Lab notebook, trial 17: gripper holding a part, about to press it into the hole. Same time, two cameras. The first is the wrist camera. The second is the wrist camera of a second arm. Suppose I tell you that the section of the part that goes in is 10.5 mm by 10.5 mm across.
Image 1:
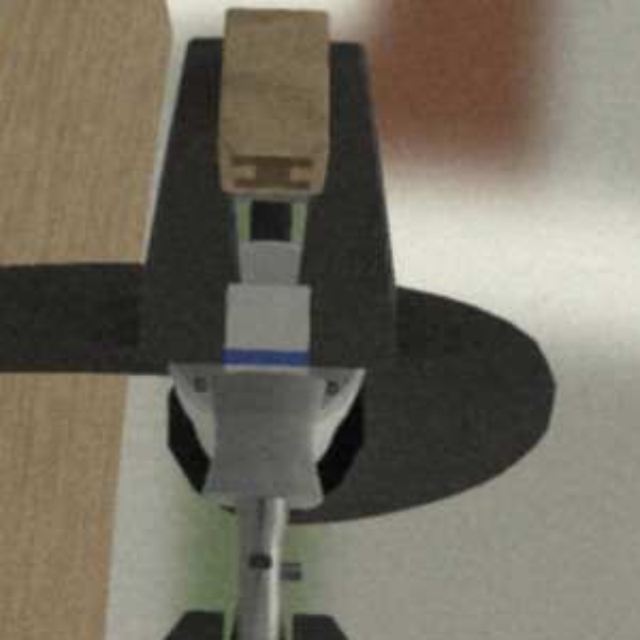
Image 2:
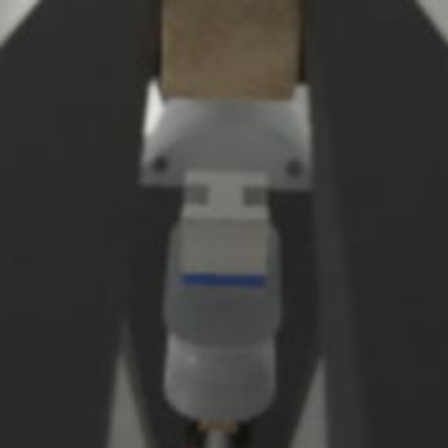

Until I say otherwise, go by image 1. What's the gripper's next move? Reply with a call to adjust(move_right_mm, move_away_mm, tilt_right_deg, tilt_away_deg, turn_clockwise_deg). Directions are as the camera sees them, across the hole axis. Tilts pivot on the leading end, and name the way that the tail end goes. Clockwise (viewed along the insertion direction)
adjust(0.0, 0.0, 0, 0, 0)
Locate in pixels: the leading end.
x=268, y=296
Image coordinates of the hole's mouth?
x=272, y=173
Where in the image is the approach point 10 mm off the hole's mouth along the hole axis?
x=270, y=237
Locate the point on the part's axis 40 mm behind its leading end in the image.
x=259, y=594
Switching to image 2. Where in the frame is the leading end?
x=226, y=195
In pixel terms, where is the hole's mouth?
x=229, y=69
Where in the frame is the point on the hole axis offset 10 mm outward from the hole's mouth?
x=227, y=139
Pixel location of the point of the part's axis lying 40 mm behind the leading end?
x=219, y=402
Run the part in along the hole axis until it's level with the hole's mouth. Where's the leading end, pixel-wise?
x=229, y=69
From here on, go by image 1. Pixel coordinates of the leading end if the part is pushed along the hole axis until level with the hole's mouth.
x=272, y=173
